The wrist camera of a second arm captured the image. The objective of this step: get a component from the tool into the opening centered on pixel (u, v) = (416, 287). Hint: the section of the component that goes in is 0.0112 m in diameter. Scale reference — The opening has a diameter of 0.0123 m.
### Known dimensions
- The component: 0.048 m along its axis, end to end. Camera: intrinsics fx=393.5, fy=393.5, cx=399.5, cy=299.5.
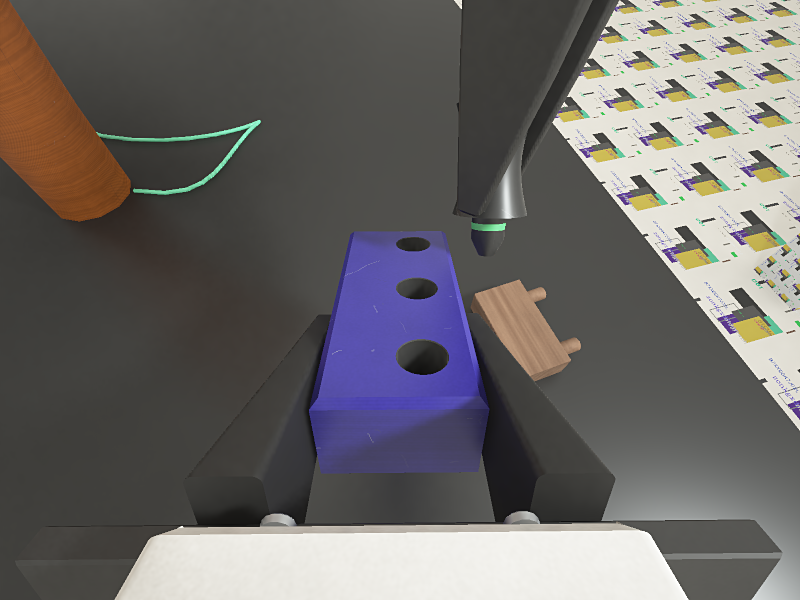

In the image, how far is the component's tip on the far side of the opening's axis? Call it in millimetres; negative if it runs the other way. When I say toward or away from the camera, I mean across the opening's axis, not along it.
24.1

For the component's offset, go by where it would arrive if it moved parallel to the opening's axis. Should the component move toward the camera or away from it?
toward

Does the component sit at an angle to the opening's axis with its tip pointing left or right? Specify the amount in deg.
2 degrees right

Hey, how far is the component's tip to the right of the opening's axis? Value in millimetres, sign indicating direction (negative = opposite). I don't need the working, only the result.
21.5

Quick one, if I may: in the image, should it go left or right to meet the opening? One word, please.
left

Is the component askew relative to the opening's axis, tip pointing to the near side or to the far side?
Near side

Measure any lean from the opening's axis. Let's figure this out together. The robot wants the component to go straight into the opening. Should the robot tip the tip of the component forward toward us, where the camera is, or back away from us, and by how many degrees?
Back away from us, 14 degrees.
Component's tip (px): [486, 254]
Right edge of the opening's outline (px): [436, 289]
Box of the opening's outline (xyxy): [396, 277, 436, 298]
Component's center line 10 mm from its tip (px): [488, 225]
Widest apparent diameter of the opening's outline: 40 px
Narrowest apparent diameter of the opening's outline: 21 px
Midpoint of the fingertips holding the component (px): [489, 197]
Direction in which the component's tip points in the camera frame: [0.01, 0.94, 0.33]
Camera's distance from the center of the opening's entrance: 12.1 cm
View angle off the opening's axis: 58 degrees

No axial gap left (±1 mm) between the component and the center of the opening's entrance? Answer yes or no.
Yes
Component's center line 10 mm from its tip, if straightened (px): [489, 227]
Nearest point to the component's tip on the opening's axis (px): [416, 285]
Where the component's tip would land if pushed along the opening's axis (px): [485, 256]
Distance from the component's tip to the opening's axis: 32.3 mm
